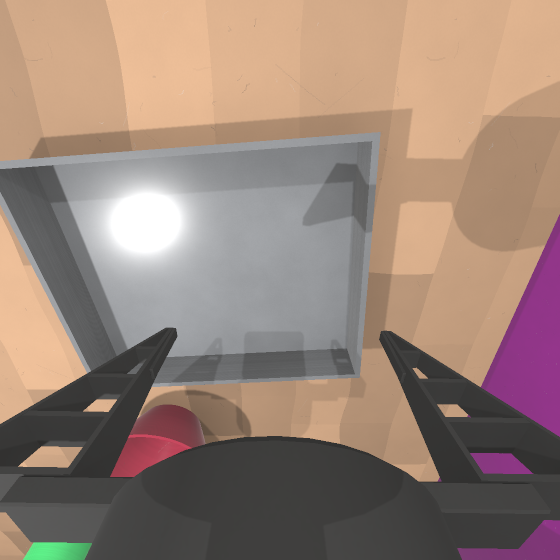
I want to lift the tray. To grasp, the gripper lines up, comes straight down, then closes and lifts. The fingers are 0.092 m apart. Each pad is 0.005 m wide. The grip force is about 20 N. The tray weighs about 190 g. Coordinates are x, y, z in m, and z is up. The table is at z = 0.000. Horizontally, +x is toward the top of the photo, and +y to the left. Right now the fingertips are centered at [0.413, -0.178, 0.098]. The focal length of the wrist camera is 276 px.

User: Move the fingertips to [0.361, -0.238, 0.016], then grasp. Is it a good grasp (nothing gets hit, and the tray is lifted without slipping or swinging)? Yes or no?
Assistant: Yes

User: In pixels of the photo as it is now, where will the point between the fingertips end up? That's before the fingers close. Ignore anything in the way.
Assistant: [354, 322]

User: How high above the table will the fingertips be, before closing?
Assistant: 0.016 m

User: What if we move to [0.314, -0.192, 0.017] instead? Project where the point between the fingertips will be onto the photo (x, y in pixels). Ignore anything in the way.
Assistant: [295, 367]

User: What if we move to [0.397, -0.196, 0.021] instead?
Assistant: [303, 285]

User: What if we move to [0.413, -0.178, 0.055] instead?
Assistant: [279, 288]

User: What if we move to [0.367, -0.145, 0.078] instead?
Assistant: [222, 375]

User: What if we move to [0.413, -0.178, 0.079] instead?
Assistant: [278, 311]

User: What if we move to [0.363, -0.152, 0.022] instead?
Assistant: [245, 324]

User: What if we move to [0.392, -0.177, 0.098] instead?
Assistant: [277, 367]

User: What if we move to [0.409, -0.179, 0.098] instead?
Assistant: [281, 340]
